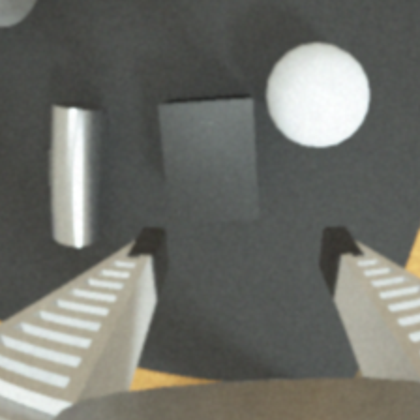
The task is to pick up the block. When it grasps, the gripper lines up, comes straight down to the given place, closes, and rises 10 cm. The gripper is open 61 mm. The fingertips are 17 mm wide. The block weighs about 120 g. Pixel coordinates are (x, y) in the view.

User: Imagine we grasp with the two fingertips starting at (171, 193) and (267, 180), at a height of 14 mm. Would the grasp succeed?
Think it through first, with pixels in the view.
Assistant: Way in: clear.
The fingers overlap it by 24 mm from their tips.
Width at the pads: 50 mm
Once gripped, the pads press on it head-on.
Weight: about 120 g
Center of mass: (212, 156), 22 mm horizontally from the middle of where it's gripped
The pads can hold that.
Answer: Yes.
